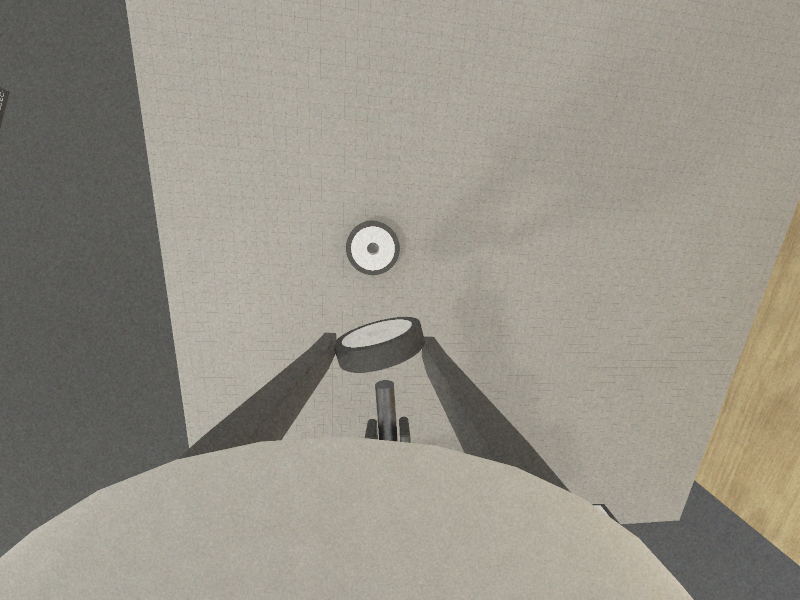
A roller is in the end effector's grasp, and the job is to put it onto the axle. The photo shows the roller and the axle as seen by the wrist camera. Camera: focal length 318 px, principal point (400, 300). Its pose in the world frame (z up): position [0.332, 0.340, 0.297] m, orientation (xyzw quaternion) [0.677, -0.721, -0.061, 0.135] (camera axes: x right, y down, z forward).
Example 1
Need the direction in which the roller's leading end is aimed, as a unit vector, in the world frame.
[-0.98, -0.19, 0.09]
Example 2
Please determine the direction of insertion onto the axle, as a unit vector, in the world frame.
[-1.00, 0.00, 0.08]
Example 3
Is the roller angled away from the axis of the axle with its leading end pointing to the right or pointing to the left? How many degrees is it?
11° right
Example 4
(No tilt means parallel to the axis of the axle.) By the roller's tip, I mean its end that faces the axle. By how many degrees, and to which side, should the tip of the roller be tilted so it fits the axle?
11° to the left
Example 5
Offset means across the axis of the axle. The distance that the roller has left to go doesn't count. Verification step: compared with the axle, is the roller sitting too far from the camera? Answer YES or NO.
YES
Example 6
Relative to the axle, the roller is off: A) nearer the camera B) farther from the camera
B
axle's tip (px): (384, 384)
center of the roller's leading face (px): (382, 352)
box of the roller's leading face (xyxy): [339, 335, 425, 373]
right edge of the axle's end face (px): (393, 383)
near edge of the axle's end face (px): (384, 388)
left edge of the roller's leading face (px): (339, 363)
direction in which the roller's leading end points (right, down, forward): [0.24, 0.95, 0.20]
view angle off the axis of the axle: 64°
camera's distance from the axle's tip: 16.1 cm
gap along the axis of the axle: 13 mm
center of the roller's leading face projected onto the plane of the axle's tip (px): (384, 376)
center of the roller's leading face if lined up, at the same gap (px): (382, 358)
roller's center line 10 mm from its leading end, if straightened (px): (381, 333)
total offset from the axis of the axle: 8 mm
